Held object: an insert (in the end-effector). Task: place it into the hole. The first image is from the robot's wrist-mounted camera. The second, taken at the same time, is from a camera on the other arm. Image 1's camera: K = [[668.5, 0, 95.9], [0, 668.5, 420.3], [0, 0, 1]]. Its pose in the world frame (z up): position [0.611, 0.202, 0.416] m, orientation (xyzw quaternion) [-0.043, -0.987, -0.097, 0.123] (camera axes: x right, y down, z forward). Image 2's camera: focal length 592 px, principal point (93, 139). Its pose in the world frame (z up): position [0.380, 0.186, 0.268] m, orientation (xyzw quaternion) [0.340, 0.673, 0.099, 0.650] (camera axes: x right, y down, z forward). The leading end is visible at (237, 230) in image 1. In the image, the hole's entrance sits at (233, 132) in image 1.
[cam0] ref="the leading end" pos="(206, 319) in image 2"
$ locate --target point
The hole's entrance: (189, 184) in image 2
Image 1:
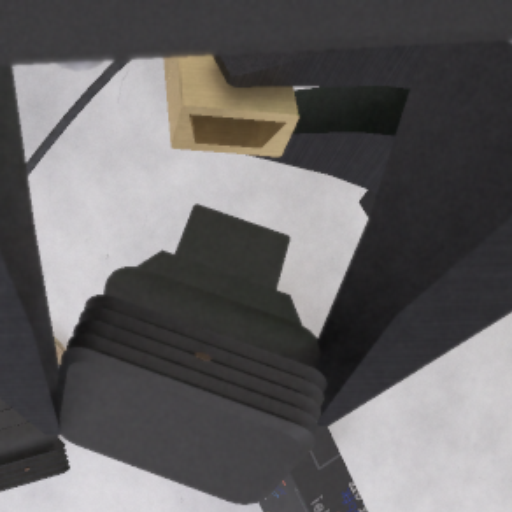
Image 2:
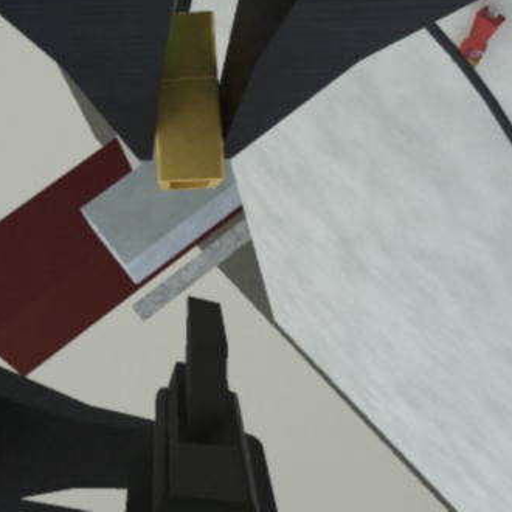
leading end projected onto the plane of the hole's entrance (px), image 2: (198, 185)

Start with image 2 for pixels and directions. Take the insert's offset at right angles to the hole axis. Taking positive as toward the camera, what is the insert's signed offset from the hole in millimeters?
-2 mm

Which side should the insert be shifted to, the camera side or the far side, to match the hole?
The camera side, 2 mm.
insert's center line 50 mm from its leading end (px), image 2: (200, 497)

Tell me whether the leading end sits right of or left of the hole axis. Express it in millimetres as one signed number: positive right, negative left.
2
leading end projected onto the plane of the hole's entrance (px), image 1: (225, 138)
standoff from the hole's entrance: 32 mm
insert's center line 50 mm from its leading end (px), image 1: (187, 382)

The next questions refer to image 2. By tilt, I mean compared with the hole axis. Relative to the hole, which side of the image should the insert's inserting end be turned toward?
Left

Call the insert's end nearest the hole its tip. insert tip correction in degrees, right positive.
-5
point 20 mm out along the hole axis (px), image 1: (241, 187)
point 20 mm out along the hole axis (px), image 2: (193, 267)

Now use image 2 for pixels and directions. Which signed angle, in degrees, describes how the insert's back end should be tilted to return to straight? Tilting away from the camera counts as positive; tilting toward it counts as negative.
-20°

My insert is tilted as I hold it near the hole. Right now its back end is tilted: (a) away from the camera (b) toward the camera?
a
